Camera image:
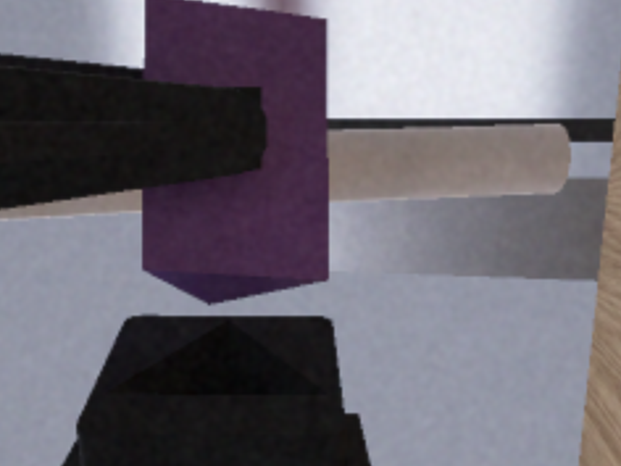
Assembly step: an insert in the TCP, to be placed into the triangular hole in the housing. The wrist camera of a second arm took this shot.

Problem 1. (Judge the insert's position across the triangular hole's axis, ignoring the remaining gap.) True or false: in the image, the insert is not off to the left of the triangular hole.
True
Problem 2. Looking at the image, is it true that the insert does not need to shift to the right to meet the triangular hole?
Yes
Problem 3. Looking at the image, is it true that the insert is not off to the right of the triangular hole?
No
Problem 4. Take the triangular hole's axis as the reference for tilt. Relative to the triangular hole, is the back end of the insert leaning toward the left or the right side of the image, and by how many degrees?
Toward the right side, 2.1 degrees
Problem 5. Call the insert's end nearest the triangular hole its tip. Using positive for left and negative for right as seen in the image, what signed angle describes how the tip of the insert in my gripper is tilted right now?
2.1°
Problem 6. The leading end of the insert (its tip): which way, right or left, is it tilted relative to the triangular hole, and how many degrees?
Left, 2.1°
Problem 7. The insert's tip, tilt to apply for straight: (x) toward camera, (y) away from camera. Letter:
y
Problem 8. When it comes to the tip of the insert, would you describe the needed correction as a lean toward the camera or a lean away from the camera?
Away
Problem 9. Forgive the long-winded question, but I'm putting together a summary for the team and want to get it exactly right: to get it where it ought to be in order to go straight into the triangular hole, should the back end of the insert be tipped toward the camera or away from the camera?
Toward
